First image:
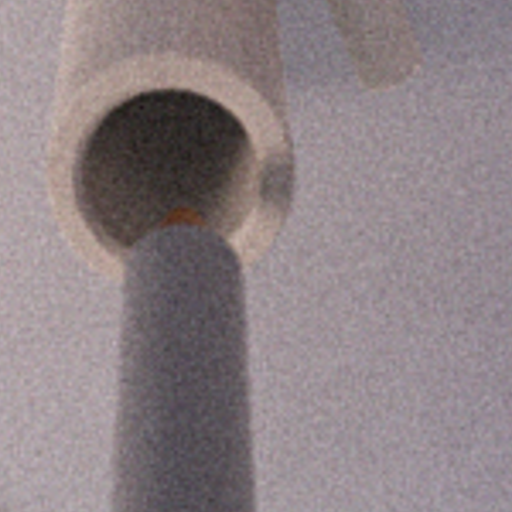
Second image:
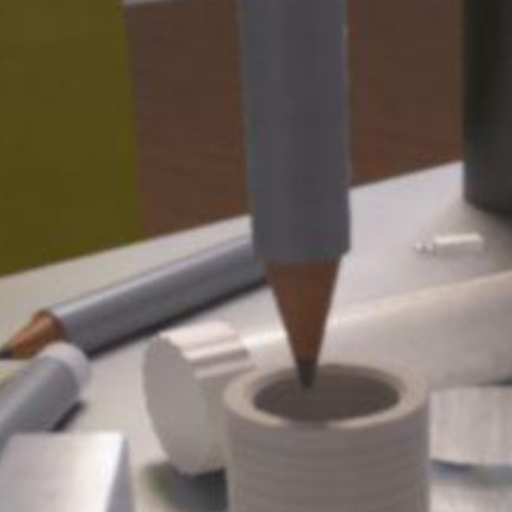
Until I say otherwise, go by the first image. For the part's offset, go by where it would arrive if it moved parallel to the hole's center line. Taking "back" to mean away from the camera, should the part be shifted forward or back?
forward
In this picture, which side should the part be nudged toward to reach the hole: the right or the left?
It should be nudged toward the left.
